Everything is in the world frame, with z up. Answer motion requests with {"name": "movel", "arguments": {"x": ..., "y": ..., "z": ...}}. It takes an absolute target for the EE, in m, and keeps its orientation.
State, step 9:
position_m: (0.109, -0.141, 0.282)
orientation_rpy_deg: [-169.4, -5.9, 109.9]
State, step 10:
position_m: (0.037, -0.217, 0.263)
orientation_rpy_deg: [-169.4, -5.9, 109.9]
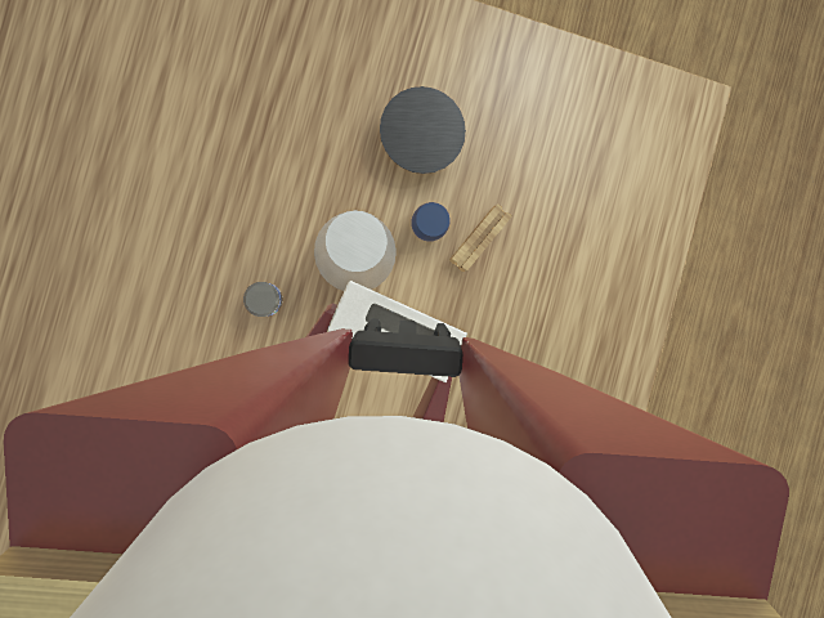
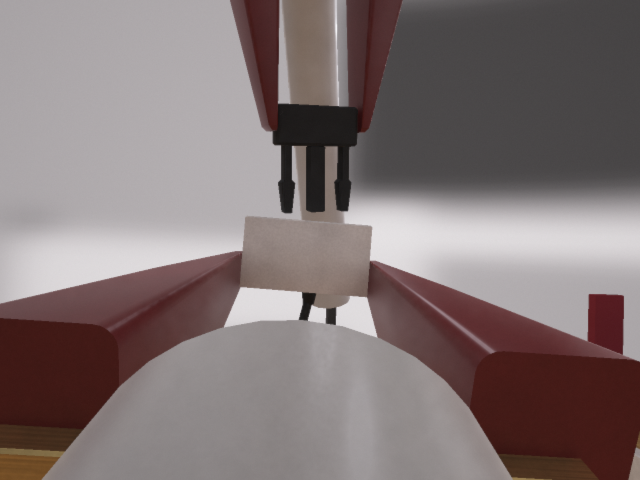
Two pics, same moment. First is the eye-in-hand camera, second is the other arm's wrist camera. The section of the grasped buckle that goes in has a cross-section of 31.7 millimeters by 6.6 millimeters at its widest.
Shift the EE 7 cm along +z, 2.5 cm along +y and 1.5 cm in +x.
{"name": "movel", "arguments": {"x": 0.052, "y": -0.192, "z": 0.333}}

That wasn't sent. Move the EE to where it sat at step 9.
{"name": "movel", "arguments": {"x": 0.109, "y": -0.141, "z": 0.282}}
